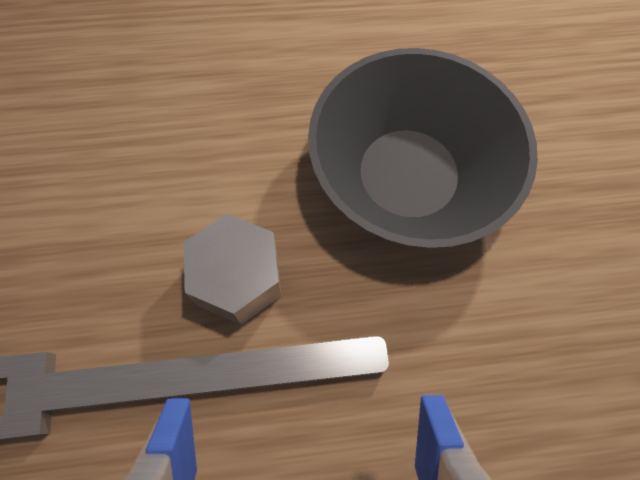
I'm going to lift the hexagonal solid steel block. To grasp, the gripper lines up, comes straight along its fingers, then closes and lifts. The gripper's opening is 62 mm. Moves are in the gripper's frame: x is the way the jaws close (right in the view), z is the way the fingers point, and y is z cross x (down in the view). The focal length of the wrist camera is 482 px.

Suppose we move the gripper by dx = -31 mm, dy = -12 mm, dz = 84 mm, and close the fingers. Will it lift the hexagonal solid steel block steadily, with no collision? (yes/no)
yes

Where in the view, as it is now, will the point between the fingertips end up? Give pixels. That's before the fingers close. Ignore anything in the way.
(234, 275)
